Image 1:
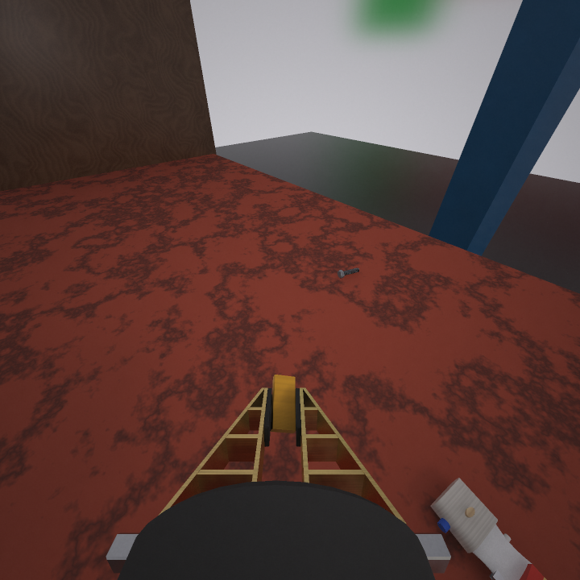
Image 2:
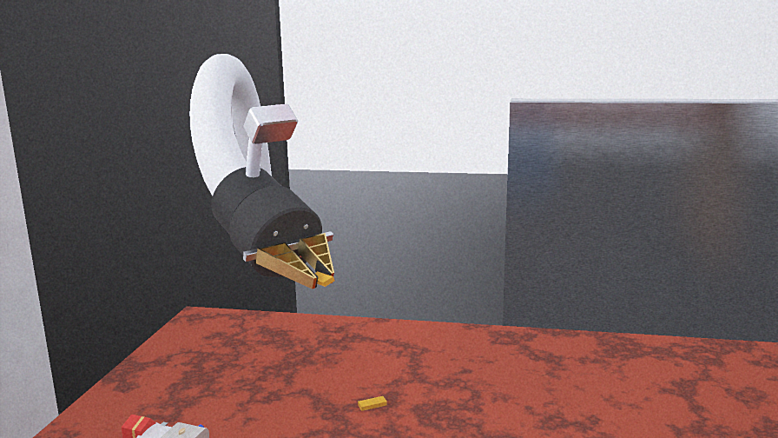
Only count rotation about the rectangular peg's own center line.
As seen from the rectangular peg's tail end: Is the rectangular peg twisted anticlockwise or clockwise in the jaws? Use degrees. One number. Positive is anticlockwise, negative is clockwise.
-15
